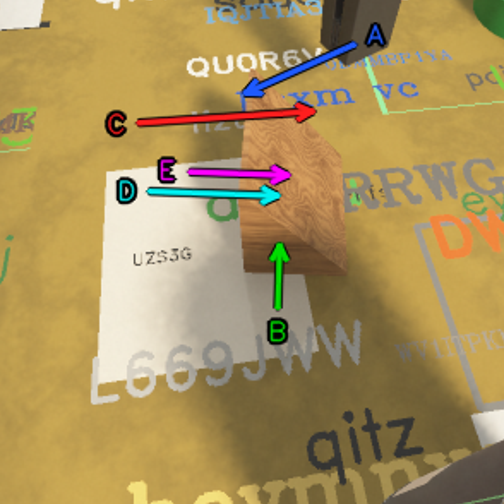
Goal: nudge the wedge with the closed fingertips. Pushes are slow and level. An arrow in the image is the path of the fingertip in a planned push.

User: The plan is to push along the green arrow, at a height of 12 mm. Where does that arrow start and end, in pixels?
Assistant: From (277, 307) to (279, 245)

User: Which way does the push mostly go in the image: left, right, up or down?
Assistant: up

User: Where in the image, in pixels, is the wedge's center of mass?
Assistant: (283, 186)

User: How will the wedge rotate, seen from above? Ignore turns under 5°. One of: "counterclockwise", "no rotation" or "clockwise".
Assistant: no rotation
